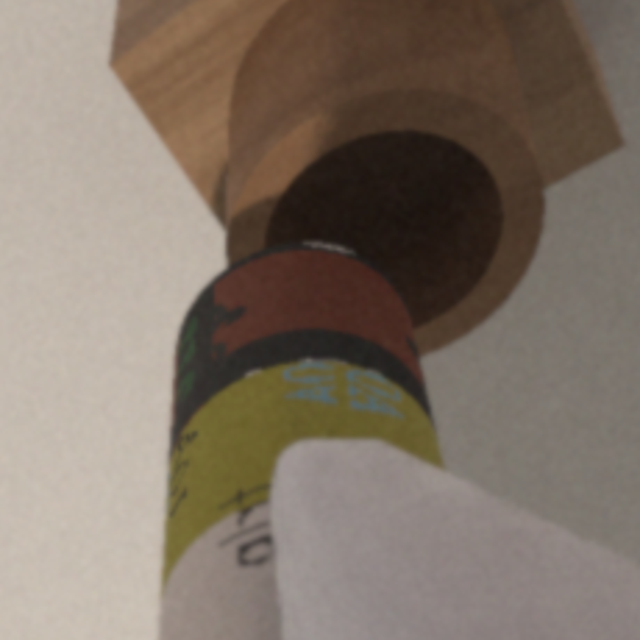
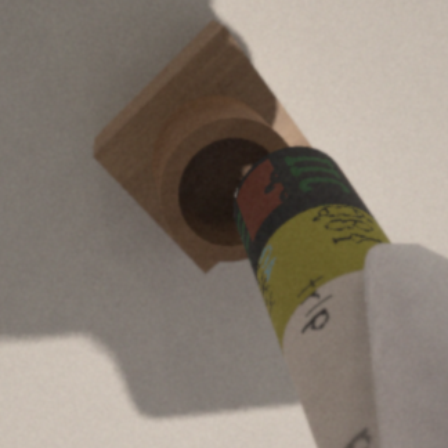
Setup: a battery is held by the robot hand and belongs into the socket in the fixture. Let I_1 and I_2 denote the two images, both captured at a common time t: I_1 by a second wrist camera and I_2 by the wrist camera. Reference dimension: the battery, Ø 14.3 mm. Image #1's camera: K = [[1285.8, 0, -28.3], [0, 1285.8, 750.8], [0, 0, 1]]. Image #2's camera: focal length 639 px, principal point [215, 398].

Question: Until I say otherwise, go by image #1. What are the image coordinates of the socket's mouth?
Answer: [380, 241]

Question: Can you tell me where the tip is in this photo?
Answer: [291, 354]

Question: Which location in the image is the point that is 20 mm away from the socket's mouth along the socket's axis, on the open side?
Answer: [400, 446]

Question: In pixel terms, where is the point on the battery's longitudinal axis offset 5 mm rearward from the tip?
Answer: [294, 394]

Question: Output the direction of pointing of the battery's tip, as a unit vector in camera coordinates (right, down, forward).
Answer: [0.14, -0.69, 0.71]

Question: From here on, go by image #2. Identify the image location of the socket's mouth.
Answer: [231, 194]

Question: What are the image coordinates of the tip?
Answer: [289, 201]

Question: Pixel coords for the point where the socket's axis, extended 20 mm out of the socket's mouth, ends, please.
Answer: [261, 246]

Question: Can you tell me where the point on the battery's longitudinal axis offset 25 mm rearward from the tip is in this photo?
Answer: [351, 323]

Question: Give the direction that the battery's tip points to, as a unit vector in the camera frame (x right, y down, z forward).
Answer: [-0.16, -0.69, 0.71]

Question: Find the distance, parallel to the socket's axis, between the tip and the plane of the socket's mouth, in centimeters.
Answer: 1.0 cm

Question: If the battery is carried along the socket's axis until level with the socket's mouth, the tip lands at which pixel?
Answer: [271, 179]

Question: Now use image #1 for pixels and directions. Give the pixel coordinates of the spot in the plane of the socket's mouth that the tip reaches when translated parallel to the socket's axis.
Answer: [288, 259]

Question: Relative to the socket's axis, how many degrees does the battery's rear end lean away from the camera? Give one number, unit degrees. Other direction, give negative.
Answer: -10

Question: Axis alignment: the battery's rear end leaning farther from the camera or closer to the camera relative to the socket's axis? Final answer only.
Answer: closer

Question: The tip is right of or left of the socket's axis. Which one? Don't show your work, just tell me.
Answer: left

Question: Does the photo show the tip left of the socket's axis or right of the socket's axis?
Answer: left

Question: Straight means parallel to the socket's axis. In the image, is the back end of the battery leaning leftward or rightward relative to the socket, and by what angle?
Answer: Rightward, 2°

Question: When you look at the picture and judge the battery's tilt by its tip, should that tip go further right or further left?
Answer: The tip should go further right.

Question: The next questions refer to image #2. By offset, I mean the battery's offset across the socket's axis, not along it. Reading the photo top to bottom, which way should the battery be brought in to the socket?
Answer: Toward the bottom

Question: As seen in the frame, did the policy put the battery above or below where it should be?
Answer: Above

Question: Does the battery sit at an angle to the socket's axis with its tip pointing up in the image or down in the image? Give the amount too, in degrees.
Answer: up, 10°

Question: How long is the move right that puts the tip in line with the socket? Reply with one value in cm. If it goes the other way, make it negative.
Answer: -0.6

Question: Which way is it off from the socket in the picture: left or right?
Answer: Right
